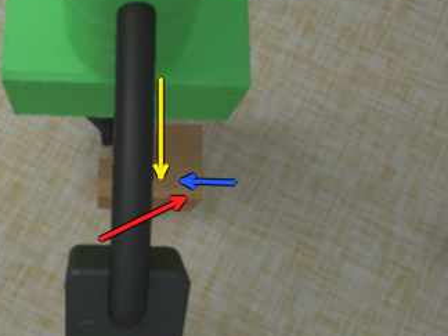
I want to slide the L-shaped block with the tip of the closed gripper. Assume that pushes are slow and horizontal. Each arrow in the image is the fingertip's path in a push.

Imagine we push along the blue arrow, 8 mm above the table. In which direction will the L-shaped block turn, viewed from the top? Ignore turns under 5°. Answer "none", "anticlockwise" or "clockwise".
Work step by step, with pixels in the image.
The push goes from (234, 182) to (182, 181).
In the image, it goes mostly left.
The center of mass is at (156, 176).
The push's line passes through the center of mass.
Pushing left, through the center of mass, slides it with almost no turn.
Answer: none
